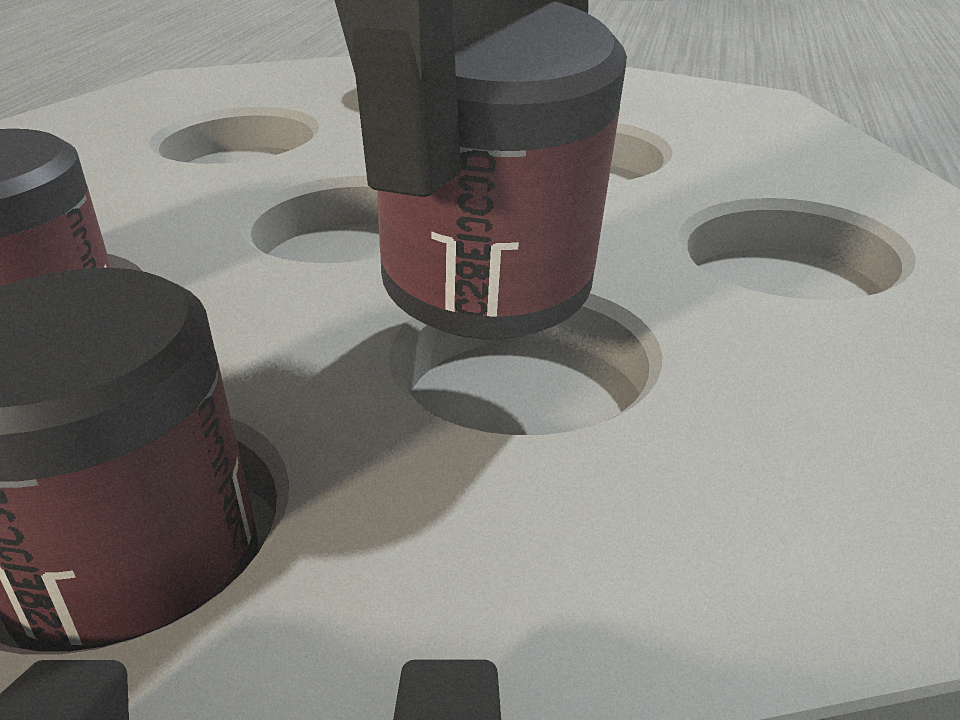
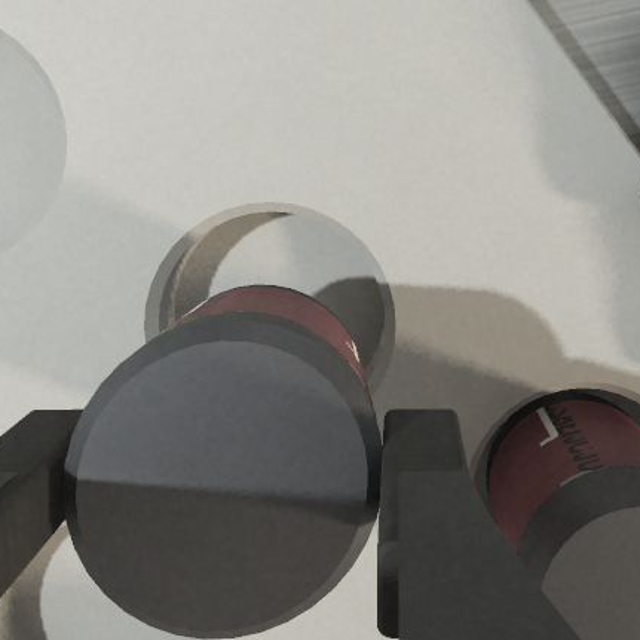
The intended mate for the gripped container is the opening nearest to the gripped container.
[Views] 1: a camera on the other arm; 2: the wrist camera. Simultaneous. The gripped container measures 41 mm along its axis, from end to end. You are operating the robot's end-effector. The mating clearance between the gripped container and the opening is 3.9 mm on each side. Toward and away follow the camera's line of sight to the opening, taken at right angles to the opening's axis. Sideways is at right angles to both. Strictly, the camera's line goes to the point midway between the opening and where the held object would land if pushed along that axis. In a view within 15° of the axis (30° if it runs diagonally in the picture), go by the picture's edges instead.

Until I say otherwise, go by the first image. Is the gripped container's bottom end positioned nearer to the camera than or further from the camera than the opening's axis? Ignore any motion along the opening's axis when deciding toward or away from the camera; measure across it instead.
further
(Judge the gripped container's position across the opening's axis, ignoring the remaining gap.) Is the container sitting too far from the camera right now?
Yes
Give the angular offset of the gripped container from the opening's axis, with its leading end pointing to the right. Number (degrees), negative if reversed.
-4
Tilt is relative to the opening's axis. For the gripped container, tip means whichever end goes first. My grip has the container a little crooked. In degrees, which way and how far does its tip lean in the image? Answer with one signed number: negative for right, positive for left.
4°
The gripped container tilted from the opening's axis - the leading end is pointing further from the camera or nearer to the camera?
further
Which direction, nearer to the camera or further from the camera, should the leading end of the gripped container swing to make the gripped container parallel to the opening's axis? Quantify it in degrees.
8° nearer
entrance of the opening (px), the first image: (524, 350)
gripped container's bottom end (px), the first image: (486, 280)
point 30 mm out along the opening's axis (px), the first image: (525, 185)
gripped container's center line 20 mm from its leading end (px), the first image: (492, 173)
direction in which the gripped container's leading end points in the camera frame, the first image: [-0.04, 0.75, 0.66]
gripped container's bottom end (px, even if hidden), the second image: (260, 386)
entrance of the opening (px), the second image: (270, 326)
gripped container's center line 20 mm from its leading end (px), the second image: (247, 423)
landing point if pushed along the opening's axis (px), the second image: (272, 362)
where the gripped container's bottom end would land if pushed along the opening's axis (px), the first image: (488, 342)
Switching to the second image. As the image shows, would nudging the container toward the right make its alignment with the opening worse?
Yes
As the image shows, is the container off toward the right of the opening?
Yes
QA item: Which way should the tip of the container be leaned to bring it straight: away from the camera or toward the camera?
The tip should be leaned 8° toward the camera.
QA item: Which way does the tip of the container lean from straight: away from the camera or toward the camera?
The tip leans 8° away from the camera.
